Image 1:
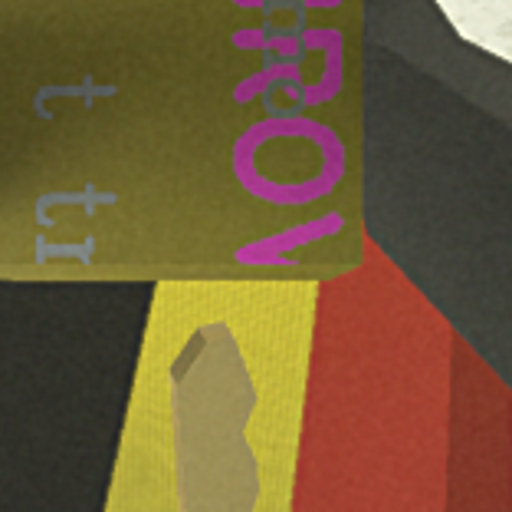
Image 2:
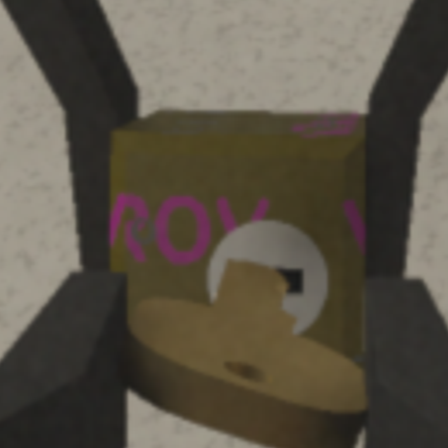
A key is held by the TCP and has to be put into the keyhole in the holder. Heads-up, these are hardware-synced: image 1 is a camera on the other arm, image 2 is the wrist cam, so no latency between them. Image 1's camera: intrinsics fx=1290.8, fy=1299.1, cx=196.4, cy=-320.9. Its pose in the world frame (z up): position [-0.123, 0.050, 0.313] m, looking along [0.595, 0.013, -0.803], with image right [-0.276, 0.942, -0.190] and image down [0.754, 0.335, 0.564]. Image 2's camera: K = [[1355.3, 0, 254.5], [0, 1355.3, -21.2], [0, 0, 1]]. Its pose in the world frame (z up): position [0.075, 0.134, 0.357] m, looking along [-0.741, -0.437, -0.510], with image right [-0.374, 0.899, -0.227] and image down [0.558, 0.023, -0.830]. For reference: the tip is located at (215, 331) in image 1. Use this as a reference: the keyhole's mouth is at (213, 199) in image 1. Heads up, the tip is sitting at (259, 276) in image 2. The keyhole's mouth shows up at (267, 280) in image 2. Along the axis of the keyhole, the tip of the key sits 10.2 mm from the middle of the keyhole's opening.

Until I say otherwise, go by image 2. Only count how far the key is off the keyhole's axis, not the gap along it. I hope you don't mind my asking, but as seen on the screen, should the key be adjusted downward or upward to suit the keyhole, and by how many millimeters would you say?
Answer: Downward, 2.5 mm
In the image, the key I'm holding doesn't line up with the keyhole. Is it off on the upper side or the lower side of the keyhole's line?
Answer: upper
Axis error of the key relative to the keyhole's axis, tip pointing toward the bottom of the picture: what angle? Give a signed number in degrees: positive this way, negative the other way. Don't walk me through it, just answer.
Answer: 0
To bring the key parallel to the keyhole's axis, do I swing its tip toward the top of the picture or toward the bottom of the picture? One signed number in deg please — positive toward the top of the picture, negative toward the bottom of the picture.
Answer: 0
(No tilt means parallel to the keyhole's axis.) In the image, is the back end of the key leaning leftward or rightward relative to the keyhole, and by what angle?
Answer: Rightward, 4°
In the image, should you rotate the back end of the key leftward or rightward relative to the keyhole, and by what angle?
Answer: Leftward, 4°
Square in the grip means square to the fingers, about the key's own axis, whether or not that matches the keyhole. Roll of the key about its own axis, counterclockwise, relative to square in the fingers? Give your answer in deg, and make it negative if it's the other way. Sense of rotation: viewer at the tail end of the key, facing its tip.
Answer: -17
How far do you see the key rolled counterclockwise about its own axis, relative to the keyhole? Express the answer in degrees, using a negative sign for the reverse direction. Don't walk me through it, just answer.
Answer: -17
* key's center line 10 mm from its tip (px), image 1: (223, 447)
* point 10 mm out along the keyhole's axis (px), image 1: (214, 313)
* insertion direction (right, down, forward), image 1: [-0.01, -1.00, -0.02]
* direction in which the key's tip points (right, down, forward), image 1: [-0.07, -1.00, -0.03]
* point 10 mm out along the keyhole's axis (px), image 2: (258, 299)
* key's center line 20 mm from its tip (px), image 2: (252, 321)
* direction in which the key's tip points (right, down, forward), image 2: [0.04, 0.01, 1.00]
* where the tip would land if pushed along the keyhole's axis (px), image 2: (268, 259)
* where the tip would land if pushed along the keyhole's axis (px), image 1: (214, 212)
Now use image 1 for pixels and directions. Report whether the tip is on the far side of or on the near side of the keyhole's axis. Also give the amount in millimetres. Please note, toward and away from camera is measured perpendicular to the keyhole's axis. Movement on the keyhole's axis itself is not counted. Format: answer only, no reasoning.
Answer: 2.5 mm to the near side
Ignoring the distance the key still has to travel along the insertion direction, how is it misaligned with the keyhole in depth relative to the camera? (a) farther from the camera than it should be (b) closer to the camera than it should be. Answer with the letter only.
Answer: b
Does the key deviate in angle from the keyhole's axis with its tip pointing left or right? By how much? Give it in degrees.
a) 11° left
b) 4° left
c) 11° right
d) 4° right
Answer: b
